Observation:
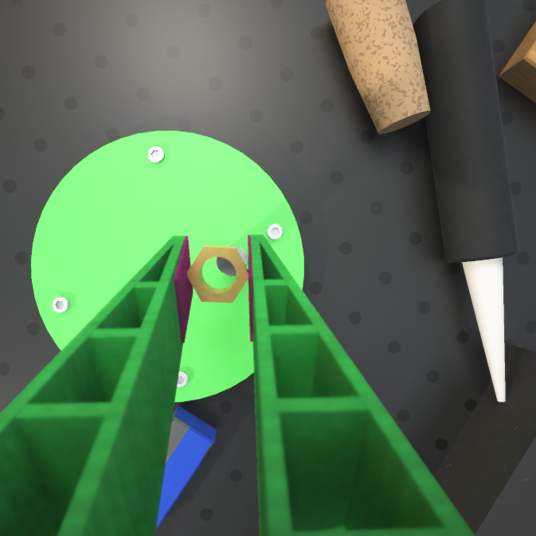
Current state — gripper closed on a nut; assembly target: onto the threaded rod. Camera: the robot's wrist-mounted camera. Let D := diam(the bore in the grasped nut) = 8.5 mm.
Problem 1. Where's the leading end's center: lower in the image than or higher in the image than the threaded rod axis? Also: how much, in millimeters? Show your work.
Leading end at [219, 271], threaded rod at [231, 260]
Gap along the axis ≈ 1.9 mm
Pushed straight on, it lands at [220, 271]
Its miss has a component of 10.8 px toward the bottom of the picture
Scale that way ≈ 3.96 px/mm
Offset = 10.8 / 3.96 = 2.7 mm
Answer: Lower, 2.7 mm
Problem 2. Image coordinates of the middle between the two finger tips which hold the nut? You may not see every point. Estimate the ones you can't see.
[219, 264]
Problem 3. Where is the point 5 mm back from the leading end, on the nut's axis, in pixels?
[218, 274]
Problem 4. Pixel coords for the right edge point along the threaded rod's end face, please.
[246, 260]
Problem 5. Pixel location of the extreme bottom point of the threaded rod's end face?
[231, 275]
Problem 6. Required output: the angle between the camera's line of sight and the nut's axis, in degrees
8 degrees
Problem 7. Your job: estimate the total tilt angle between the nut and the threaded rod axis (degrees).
5 degrees
